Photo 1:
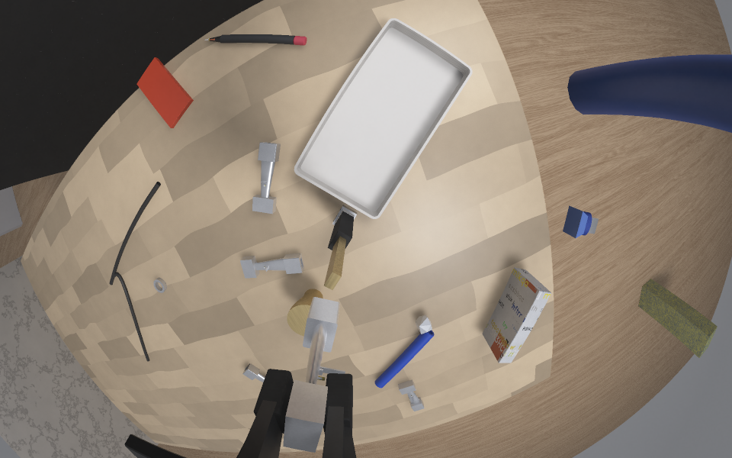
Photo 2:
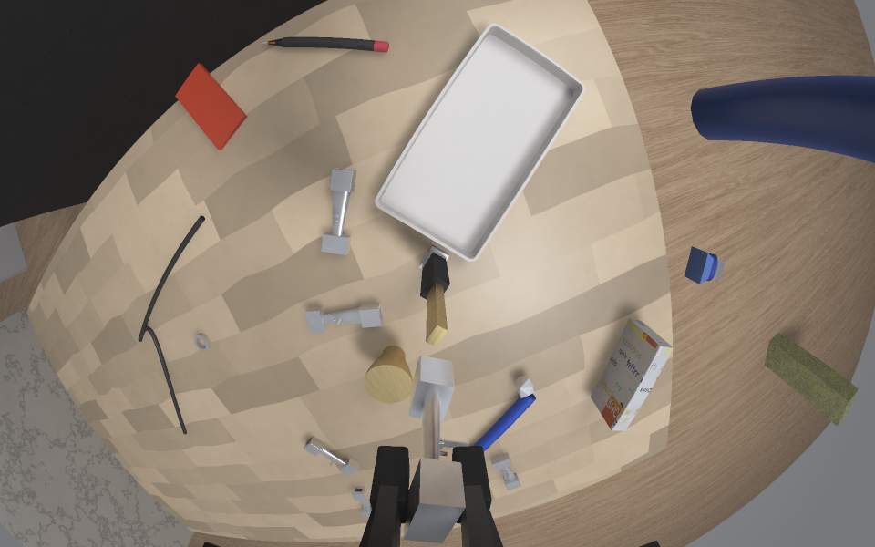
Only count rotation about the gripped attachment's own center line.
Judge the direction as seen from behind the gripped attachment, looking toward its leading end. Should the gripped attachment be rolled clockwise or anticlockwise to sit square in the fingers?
anticlockwise

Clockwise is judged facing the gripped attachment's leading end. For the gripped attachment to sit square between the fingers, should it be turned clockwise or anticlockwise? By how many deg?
13 degrees clockwise

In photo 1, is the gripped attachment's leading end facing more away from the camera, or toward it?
away
